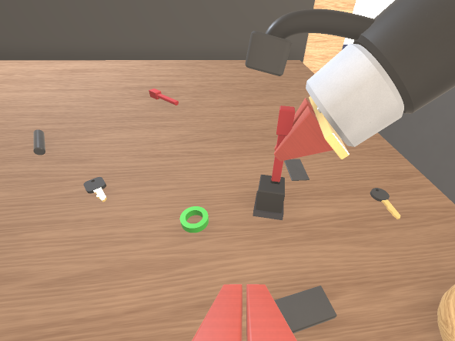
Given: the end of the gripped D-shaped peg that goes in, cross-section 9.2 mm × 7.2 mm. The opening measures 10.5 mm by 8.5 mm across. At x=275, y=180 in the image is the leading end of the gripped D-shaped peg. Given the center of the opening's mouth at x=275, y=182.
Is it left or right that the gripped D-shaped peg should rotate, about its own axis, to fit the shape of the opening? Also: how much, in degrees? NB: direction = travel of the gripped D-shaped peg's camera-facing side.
Hard to tell from this view: somewhere between 22° left and 27° right. I'd look again from closer, or from another side.

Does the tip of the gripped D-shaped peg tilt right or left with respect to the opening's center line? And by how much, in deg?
0°

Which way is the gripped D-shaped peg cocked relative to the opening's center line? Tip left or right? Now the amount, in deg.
0°
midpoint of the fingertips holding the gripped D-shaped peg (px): x=276, y=154
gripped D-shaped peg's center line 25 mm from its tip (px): x=279, y=158
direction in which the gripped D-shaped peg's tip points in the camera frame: [-0.06, 0.82, 0.57]
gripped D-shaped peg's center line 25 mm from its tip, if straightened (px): x=279, y=158
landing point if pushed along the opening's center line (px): x=275, y=182
